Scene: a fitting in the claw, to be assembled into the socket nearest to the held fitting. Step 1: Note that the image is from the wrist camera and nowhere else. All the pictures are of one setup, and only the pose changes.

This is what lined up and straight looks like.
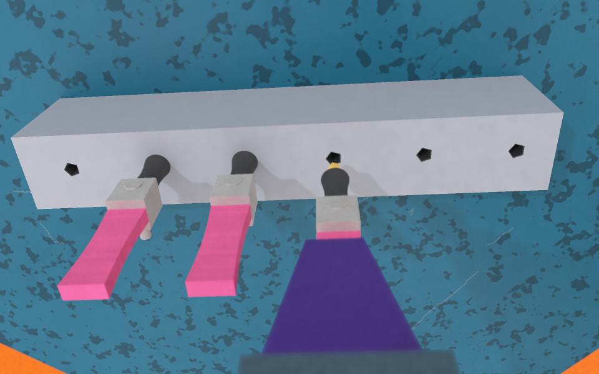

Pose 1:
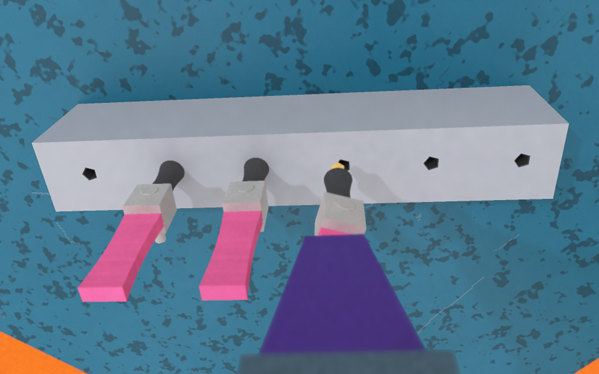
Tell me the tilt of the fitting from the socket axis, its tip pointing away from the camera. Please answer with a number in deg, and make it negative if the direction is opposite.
0
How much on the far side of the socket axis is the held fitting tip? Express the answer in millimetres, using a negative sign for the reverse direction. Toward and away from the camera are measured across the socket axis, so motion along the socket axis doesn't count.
-4.2
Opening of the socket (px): (342,166)

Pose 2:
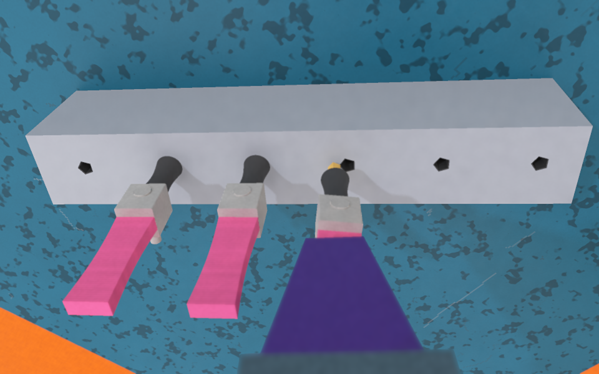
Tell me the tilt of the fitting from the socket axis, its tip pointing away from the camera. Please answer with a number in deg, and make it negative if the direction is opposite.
4
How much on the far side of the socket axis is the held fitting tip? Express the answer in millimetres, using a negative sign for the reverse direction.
0.0
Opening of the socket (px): (347,165)

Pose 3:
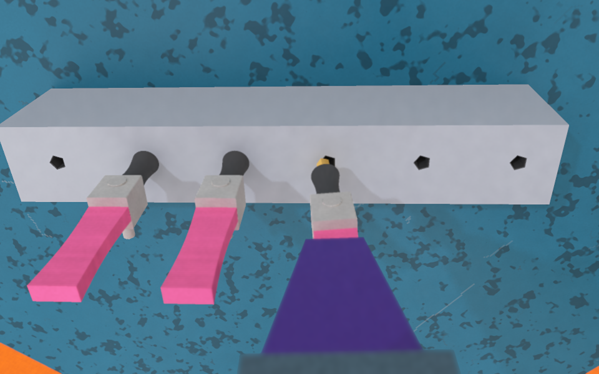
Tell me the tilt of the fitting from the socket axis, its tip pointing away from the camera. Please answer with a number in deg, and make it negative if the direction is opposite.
-1
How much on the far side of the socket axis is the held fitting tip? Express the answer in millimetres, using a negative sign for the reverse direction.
0.1
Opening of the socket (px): (328,162)

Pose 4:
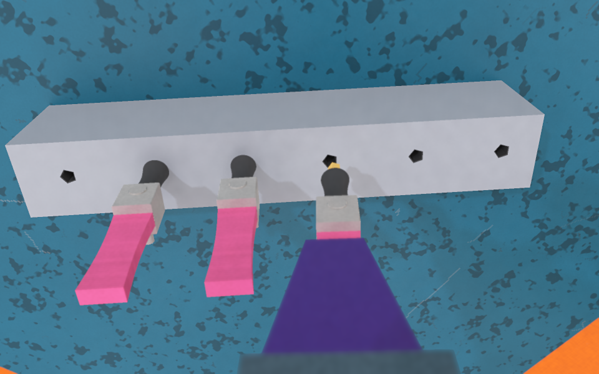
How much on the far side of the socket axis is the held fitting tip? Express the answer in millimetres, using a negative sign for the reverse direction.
-3.0
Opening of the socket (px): (330,161)

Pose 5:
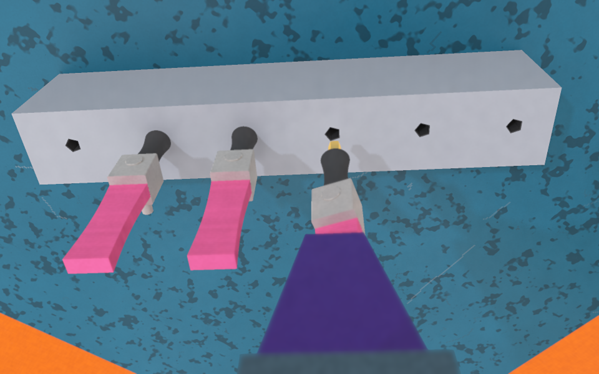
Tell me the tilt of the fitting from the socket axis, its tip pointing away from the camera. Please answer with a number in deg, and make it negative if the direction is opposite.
-5
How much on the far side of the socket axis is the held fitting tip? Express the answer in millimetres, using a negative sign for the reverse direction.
-2.0
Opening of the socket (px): (332,134)

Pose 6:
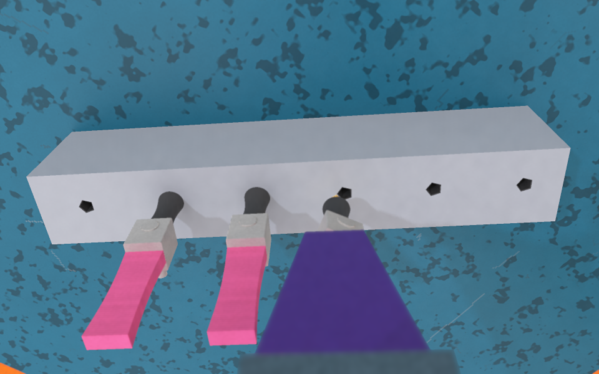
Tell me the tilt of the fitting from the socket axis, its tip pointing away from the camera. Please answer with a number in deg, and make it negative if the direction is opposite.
11
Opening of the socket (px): (344,193)

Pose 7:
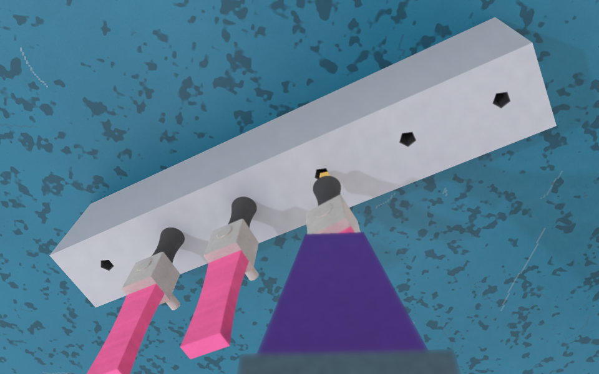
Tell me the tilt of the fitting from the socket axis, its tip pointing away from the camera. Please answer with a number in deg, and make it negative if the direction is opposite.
2
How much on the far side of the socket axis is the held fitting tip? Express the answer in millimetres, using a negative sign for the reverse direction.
-0.6
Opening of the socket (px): (322,174)
